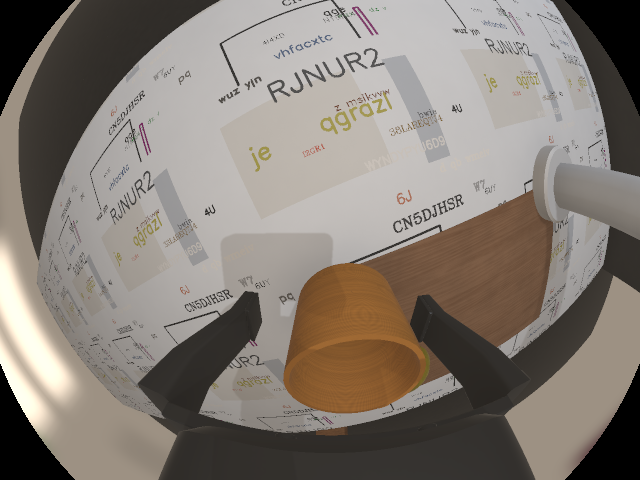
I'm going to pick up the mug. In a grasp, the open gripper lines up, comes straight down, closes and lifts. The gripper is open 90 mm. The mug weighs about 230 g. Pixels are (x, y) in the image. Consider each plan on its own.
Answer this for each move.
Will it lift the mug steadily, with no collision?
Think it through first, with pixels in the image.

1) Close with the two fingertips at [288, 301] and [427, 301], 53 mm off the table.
Way in: clear.
The fingers overlap it by 32 mm from their tips.
They meet a corner or a slope.
That's too steep for friction to hold.
Answer: No.

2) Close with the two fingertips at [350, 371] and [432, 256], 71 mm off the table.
Way in: clear.
The fingers overlap it by 13 mm from their tips.
Width at the pads: 4 mm
Once gripped, the pads press on it about 10° from head-on.
Weight: about 230 g
Center of mass: [352, 336], 45 mm horizontally from the middle of where it's gripped
The pads can hold that.
Answer: Yes.
